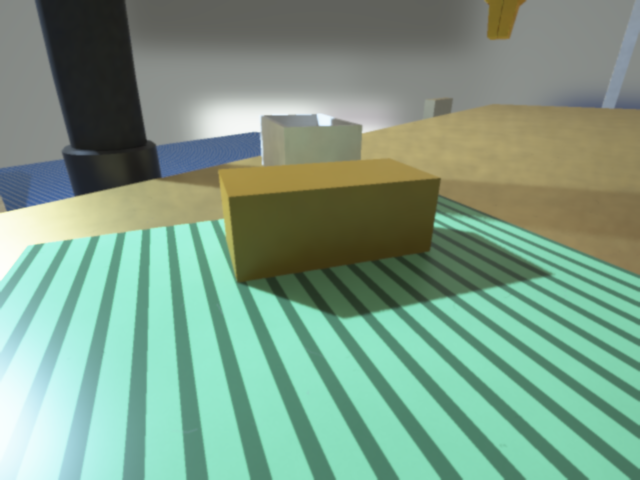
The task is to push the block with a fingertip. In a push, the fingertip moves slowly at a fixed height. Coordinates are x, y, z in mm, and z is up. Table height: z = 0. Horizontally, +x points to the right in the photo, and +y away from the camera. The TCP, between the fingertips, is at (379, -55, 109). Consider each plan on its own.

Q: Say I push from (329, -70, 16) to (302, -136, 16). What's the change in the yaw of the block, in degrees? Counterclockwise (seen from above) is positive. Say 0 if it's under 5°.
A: -29

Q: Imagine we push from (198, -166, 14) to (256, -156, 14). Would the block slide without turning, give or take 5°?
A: No

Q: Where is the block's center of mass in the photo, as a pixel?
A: (325, 210)

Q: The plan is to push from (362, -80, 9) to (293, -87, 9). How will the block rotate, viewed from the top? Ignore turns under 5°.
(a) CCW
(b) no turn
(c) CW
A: a

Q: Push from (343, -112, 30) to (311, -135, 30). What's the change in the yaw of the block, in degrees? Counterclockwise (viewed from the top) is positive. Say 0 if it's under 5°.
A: -18

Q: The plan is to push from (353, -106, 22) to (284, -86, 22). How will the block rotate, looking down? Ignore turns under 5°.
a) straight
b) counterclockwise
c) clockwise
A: b

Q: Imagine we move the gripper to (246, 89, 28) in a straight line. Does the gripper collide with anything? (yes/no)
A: yes

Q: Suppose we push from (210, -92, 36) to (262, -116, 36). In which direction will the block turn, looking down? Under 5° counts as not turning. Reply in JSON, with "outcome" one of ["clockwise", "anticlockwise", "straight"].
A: {"outcome": "anticlockwise"}

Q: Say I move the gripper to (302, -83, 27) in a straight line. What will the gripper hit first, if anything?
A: The block

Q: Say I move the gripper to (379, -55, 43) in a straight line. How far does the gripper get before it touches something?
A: All the way

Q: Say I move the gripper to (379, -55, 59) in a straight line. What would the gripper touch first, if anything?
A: Nothing
